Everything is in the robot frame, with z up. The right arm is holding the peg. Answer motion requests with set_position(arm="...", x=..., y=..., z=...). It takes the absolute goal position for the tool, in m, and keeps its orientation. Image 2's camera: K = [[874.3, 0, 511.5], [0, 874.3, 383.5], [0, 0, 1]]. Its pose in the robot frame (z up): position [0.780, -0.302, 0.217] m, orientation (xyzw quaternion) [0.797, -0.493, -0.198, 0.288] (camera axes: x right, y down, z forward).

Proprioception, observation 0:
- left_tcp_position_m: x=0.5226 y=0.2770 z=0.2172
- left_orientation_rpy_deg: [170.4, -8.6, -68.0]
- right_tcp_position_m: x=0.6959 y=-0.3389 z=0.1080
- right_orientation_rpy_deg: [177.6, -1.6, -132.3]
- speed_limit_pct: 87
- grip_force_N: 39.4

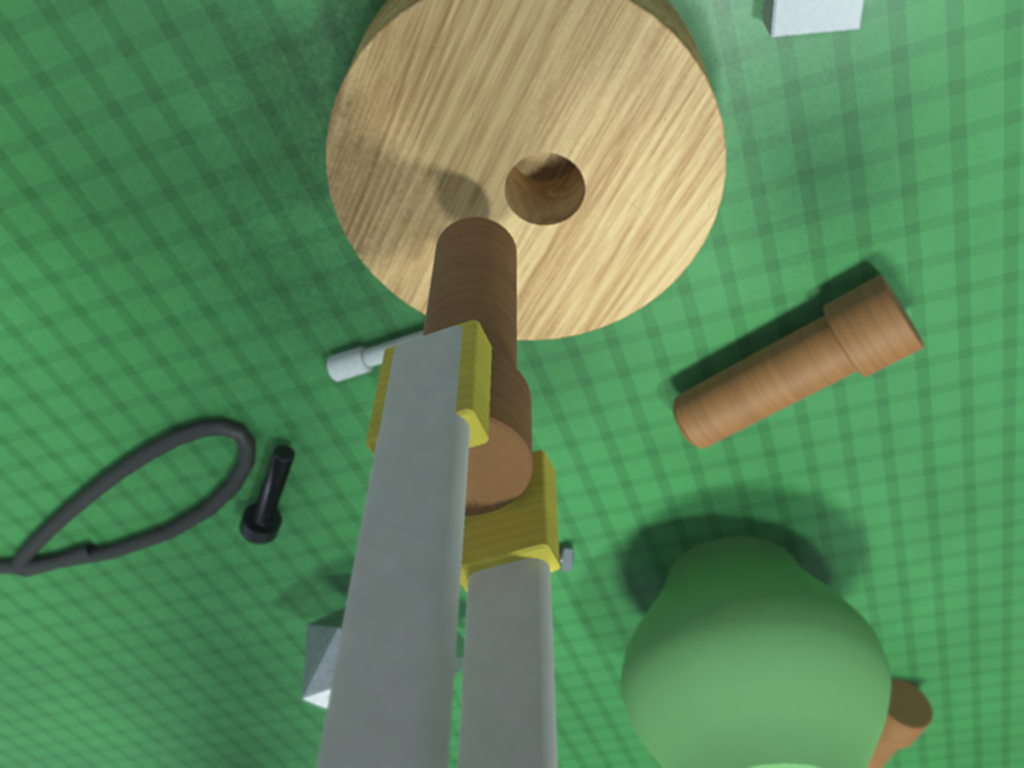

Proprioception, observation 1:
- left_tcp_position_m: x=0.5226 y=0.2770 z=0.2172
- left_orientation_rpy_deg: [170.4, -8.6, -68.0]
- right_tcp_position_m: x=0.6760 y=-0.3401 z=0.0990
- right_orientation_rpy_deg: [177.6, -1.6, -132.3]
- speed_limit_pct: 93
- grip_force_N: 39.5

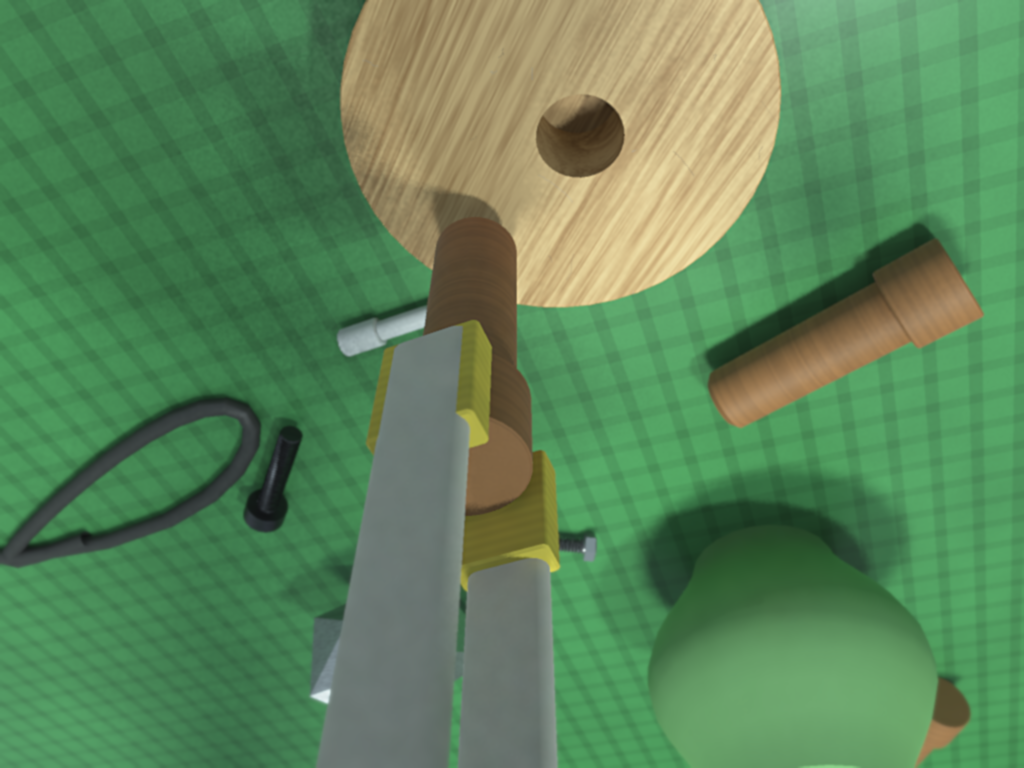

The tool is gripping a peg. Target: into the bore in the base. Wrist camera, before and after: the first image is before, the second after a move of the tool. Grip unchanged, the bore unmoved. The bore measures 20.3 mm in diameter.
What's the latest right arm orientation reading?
[177.6, -1.6, -132.3]

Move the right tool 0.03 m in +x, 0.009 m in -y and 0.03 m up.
set_position(arm="right", x=0.7060, y=-0.3491, z=0.1290)
